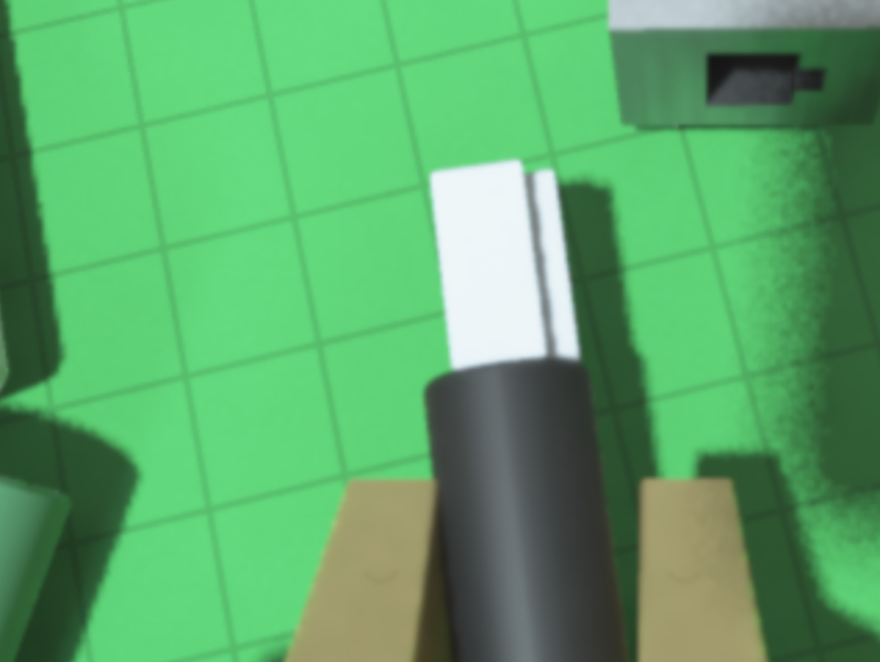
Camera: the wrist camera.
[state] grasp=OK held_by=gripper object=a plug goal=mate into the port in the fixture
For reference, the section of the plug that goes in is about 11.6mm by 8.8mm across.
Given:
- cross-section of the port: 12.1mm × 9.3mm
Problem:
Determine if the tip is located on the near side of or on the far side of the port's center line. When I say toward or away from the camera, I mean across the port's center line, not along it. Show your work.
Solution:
Tip at [483, 188], port at [751, 80]
Gap along the axis ≈ 8.6 mm
Pushed straight in, it lands at [486, 82]
Its miss has a component of 4.4 px to the far side
Scale that way ≈ 4.41 px/mm
Offset = 4.4 / 4.41 = 1.0 mm
Final answer: Far side
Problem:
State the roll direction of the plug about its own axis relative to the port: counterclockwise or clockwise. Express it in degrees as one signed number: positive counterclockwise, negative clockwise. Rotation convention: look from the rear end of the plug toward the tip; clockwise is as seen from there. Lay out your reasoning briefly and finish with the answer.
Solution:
Across its tip, its midline runs from [426, 195] to [540, 180]
Matched to the port, that would run from [426, 196] to [540, 179]
So it's rolled about 1° clockwise
Final answer: -1
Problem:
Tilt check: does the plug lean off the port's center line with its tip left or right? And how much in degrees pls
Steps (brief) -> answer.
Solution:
Tip at [483, 188]
30 mm back along its center line: [531, 582]
If it were straight, that would be at [472, 586]
The difference has a component of 59.9 px right
At about 13.88 px/mm, that's 59.9 / 13.88 = 4.3 mm
Its rear end leans asin(4.3 / 30) = 8° that way, so its tip points left
Final answer: Left, 8°
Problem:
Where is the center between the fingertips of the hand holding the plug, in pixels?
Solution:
[545, 555]
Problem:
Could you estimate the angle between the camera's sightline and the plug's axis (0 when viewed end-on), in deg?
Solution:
72°
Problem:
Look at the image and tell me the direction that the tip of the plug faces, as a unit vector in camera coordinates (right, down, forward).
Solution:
[-0.14, -0.95, 0.26]
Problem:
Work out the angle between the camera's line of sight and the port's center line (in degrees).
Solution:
70°
